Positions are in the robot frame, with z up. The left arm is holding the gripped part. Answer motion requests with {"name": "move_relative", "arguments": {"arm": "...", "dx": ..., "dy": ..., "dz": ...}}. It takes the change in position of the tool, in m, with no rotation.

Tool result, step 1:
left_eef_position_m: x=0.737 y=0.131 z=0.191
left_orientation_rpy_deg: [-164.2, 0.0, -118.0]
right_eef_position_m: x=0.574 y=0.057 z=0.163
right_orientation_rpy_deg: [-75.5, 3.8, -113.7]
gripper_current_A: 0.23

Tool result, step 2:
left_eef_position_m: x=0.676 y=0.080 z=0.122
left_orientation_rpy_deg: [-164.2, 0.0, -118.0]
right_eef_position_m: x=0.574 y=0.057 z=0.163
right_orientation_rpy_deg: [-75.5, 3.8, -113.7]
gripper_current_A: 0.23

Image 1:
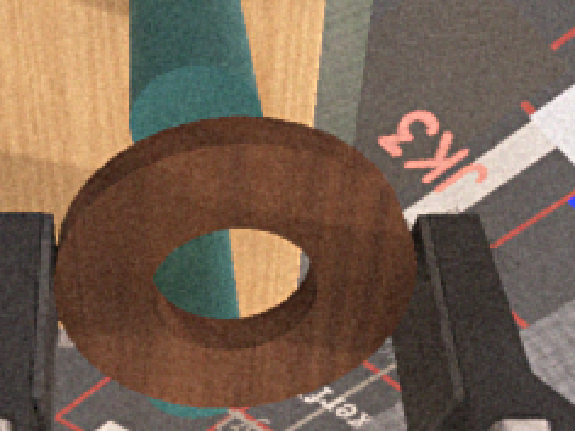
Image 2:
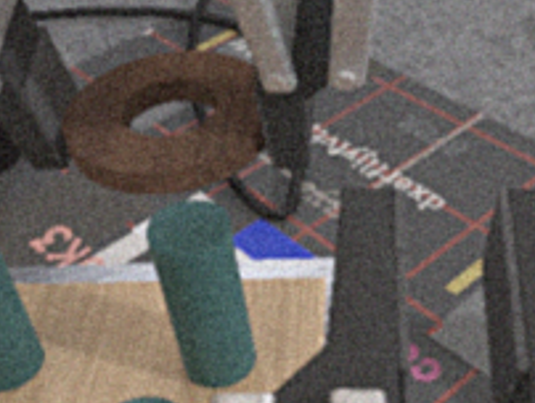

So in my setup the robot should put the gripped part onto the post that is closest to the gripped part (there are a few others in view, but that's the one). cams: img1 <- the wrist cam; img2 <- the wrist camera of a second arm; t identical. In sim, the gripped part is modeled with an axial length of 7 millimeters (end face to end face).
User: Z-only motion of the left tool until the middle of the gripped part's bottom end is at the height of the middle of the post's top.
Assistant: {"name": "move_relative", "arguments": {"arm": "left", "dx": 0.000, "dy": 0.000, "dz": -0.036}}
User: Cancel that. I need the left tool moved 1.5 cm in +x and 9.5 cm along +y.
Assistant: {"name": "move_relative", "arguments": {"arm": "left", "dx": 0.015, "dy": 0.095, "dz": 0.000}}
